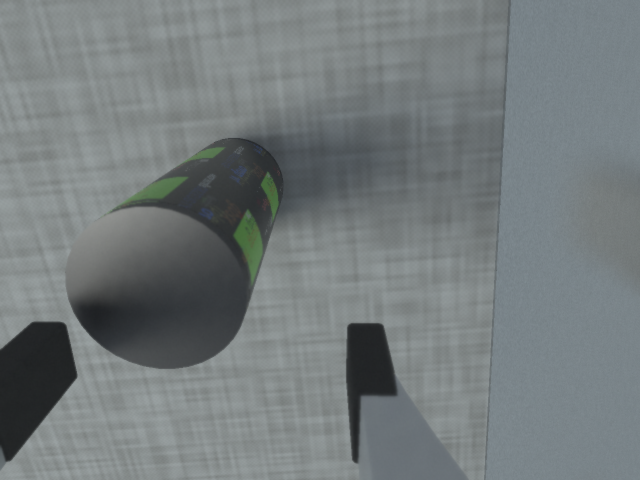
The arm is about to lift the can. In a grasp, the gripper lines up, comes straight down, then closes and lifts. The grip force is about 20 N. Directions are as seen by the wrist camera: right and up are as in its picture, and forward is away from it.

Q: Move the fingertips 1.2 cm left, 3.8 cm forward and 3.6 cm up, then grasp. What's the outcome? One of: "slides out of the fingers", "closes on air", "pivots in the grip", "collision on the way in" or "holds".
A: holds
